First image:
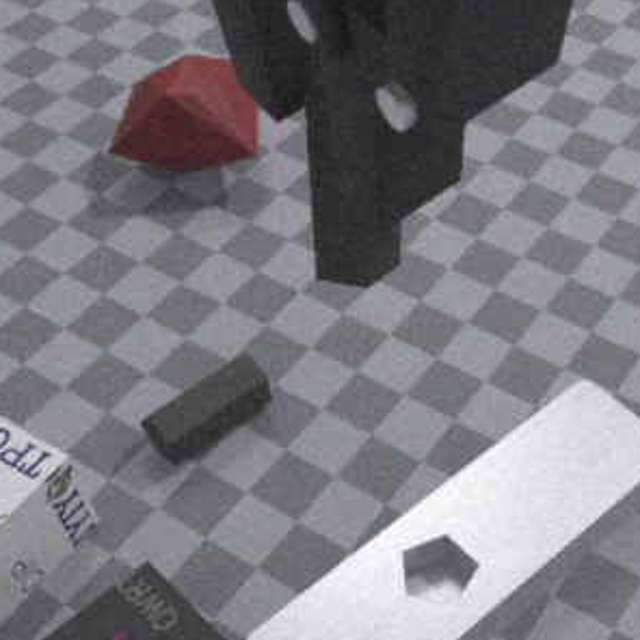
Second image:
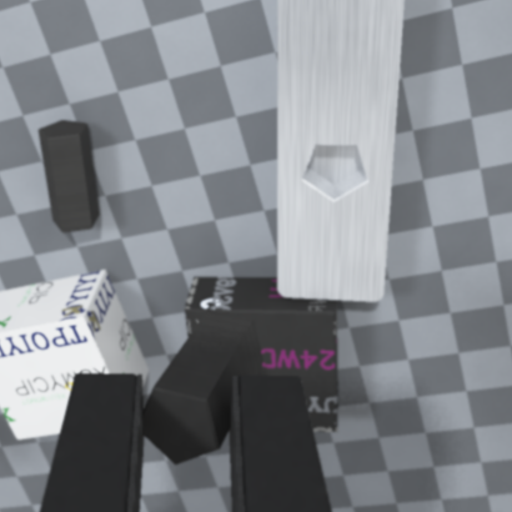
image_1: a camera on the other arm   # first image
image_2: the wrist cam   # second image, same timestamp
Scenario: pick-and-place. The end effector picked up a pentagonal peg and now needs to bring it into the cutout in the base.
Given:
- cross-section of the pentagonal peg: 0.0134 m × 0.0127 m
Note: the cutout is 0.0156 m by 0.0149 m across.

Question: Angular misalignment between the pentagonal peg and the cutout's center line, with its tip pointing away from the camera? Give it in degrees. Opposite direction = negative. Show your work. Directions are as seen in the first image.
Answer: If it were straight, the pentagonal peg would be seen about 46° from end-on
It's seen about 59° from end-on
Its tail end leans 59 - 46 = 13° away from the camera, so its tip points towards the camera
So: -13
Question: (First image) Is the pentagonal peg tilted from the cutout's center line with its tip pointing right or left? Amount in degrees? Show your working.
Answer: Tip at [354, 266]
10 mm back along its center line: [352, 207]
If it were straight, that would be at [349, 216]
The difference has a component of 2.6 px right
At about 6.9 px/mm, that's 2.6 / 6.9 = 0.4 mm
Its tail end leans asin(0.4 / 10) = 2° that way, so its tip points left
So: Left, 2 degrees
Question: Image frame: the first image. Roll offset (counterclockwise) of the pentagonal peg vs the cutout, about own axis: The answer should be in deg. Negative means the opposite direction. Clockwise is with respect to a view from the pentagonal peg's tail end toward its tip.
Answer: -4
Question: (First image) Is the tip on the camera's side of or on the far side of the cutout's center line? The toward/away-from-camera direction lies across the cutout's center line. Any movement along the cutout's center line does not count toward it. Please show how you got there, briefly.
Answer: The first image: tip at [354, 266], cutout at [438, 569]
The second image: tip at [228, 342], cutout at [335, 170]
Let g be the gap along the axis, d the offset away from the first image's camera, and s the offset to the right in the first image
s ≈ -11.6 mm
In the first image it looks 45.8 mm out along the axis: 0.5 g + 0.87 d + 0.05 s = 45.8
In the second image it looks 30.7 mm out along the axis: 0.43 g - 0.57 d - 0.7 s = 30.7
Solving: g = 69.9 mm, d = 13.1 mm
So: Far side
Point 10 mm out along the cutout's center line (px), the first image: [437, 542]
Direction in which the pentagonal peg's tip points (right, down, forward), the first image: [-0.02, 0.76, 0.65]
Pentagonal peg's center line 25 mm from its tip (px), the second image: [183, 415]
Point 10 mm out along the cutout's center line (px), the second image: [334, 189]
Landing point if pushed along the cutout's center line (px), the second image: [262, 171]
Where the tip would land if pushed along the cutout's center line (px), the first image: [377, 515]
